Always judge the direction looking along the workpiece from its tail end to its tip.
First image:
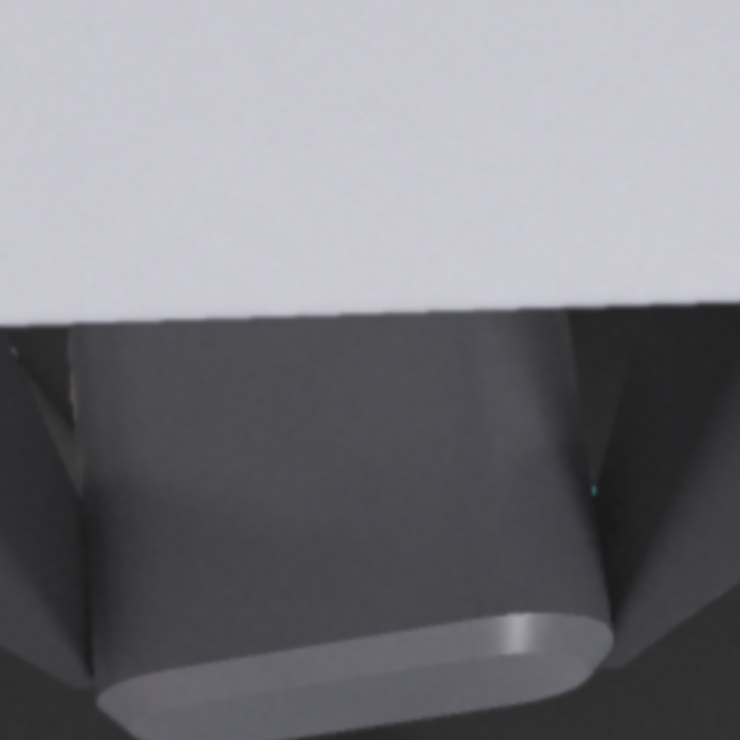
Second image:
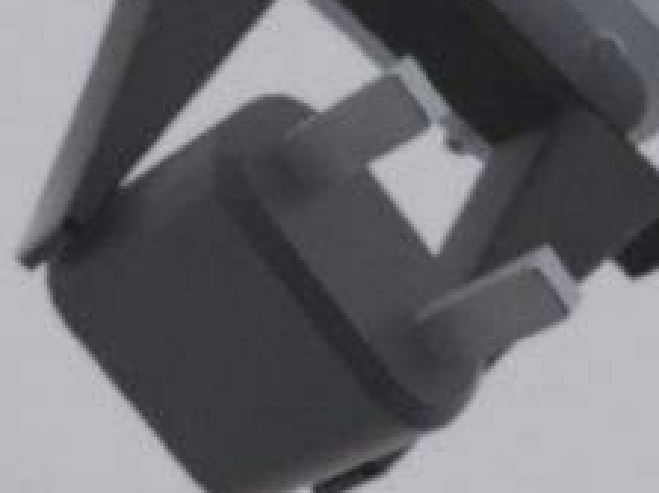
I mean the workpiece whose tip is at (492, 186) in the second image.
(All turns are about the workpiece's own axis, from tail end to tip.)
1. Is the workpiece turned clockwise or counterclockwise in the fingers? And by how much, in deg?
12° counterclockwise

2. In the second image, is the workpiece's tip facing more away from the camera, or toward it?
Toward
